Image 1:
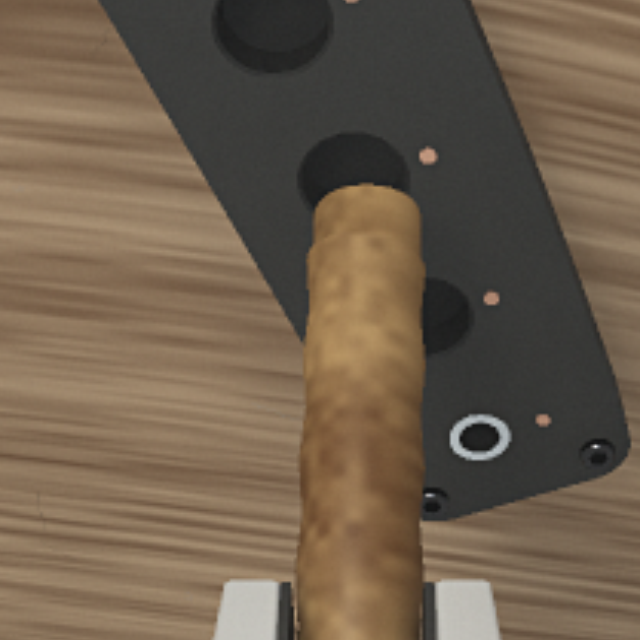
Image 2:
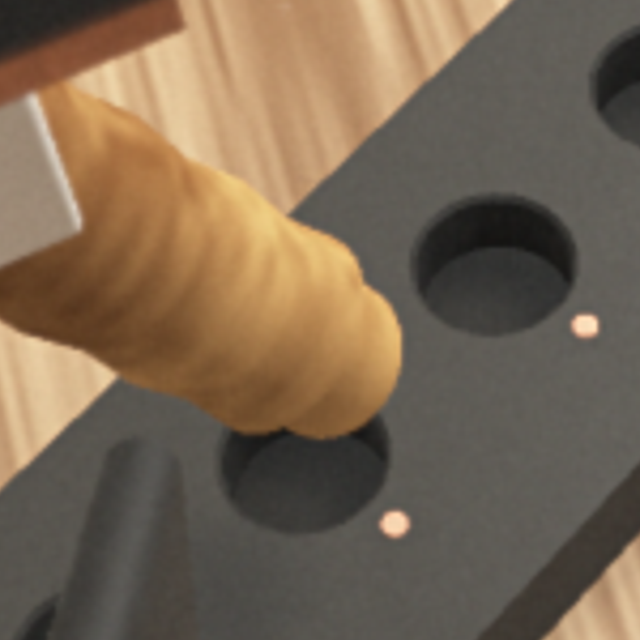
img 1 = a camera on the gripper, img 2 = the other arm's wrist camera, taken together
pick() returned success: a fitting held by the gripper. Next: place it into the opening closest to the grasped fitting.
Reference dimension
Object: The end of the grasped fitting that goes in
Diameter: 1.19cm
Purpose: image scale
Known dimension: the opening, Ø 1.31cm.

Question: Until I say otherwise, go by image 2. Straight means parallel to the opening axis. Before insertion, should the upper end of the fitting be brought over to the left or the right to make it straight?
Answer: right

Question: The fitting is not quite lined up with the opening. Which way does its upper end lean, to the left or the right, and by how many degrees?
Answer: To the left, 27°

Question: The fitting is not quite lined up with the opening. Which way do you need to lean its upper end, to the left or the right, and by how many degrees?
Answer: To the right, 27°

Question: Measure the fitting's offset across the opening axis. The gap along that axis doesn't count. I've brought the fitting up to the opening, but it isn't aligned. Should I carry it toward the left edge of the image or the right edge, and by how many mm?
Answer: The left edge, 4.1 mm

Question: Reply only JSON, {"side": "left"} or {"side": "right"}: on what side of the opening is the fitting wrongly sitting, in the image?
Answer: {"side": "right"}

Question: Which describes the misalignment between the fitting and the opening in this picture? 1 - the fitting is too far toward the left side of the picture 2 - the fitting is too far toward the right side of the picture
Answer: 2

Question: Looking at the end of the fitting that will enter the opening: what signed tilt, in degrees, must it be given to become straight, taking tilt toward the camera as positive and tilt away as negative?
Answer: 6°

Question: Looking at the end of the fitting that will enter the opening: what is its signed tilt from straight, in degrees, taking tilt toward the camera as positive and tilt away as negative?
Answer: -6°

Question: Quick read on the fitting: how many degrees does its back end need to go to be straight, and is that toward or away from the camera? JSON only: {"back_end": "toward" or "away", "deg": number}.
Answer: {"back_end": "away", "deg": 6}
